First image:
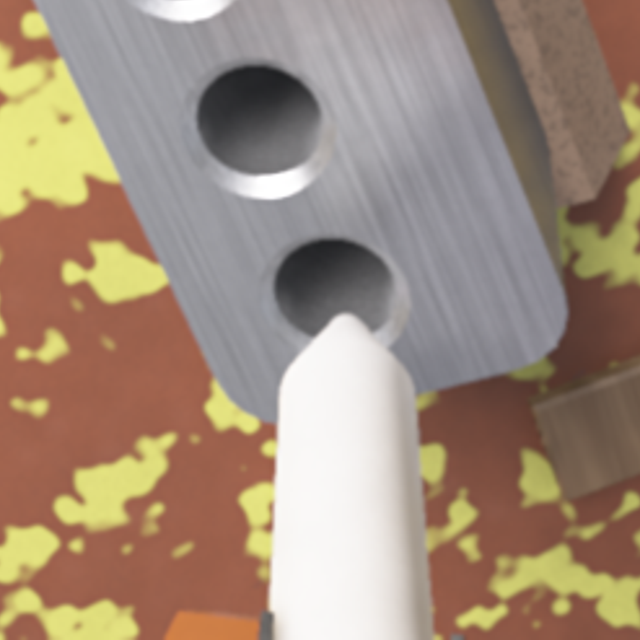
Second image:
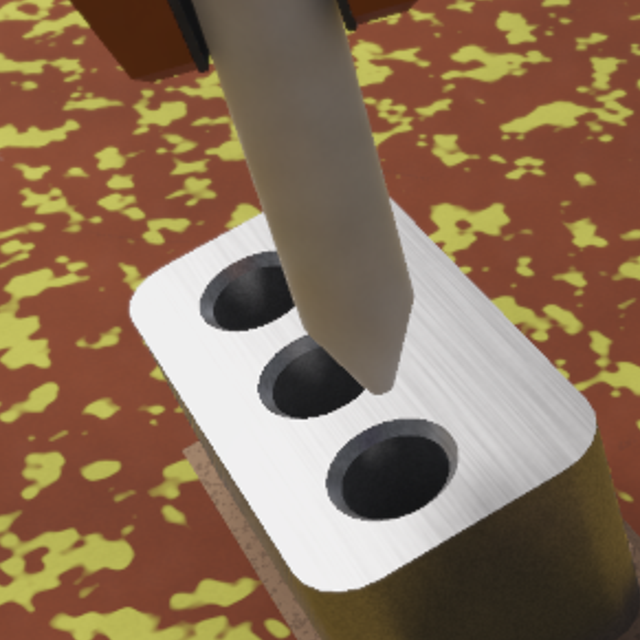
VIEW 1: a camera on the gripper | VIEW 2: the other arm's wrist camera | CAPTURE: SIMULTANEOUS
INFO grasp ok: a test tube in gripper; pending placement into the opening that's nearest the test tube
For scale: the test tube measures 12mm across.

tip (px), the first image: [346, 328]
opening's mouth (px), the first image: [334, 299]
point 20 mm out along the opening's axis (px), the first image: [319, 433]
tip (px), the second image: [381, 385]
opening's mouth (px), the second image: [391, 468]
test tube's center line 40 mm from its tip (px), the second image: [277, 39]
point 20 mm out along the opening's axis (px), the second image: [335, 334]
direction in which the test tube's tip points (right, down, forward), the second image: [0.20, 0.66, 0.73]
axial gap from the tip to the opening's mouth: 9 mm
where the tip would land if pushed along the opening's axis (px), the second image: [404, 443]
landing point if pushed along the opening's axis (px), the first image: [352, 272]
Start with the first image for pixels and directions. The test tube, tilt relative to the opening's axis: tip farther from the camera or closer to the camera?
farther
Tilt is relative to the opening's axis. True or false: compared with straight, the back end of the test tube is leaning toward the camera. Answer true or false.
true
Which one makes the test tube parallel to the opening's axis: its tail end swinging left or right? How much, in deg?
left, 4°
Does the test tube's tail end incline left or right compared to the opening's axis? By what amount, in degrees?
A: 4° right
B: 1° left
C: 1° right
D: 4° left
A
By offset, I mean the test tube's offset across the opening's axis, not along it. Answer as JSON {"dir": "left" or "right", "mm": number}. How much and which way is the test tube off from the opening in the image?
{"dir": "right", "mm": 2}
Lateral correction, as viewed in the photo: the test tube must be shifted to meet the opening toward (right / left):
Left
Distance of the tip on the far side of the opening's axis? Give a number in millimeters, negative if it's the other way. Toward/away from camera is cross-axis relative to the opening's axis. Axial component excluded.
-3
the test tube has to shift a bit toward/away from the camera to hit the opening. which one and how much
away, 3 mm
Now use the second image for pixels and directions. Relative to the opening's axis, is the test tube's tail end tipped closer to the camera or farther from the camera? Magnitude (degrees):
farther, 1°
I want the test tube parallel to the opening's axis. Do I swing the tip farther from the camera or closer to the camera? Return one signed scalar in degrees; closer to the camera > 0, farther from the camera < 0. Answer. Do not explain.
-1
